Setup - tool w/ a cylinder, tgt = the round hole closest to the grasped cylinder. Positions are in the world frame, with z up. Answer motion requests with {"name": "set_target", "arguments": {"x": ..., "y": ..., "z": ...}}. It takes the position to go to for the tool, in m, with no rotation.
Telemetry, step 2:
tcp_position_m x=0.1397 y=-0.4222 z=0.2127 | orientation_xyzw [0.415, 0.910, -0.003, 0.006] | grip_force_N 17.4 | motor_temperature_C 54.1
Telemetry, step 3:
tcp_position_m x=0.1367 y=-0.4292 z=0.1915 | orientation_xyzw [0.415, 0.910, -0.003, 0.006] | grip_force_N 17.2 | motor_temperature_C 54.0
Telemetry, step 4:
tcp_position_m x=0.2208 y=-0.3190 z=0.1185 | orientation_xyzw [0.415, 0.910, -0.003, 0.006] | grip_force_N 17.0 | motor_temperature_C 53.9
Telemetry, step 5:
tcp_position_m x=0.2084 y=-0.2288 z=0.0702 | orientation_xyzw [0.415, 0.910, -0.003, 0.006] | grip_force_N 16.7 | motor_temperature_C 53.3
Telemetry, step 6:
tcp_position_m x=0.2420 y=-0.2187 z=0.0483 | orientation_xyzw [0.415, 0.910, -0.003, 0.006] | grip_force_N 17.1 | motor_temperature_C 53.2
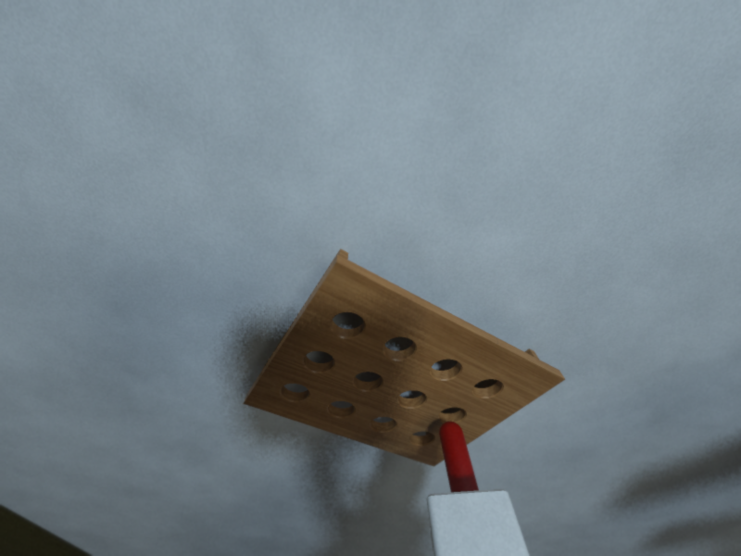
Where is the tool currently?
x=0.2420 y=-0.2187 z=0.0483
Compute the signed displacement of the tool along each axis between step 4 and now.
x=0.0212 y=0.1003 z=-0.0702
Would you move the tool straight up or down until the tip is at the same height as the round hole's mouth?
{"name": "set_target", "arguments": {"x": 0.2420, "y": -0.2187, "z": 0.0430}}
